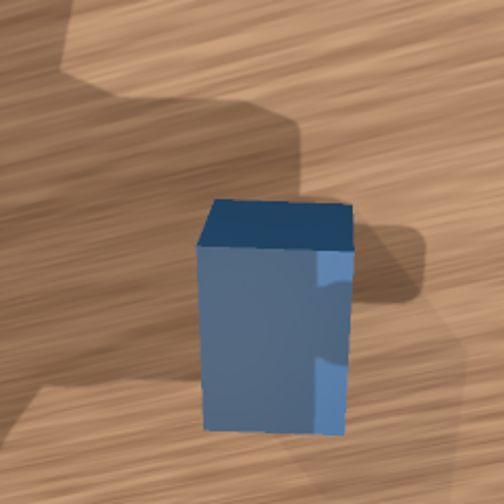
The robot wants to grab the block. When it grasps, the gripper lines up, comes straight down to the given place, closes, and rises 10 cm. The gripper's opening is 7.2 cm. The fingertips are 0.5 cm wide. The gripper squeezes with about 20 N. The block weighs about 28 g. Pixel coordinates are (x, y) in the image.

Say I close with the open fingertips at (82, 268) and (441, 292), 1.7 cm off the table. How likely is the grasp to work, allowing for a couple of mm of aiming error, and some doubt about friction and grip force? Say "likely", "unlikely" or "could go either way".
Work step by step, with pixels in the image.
Way in: clear.
The fingers overlap it by 0.7 cm from their tips.
Width at the pads: 2.9 cm
Once gripped, the pads press on it head-on.
Weight: about 28 g
Center of mass: (278, 316), 1.1 cm horizontally from the middle of where it's gripped
The pads can hold that.
Answer: likely
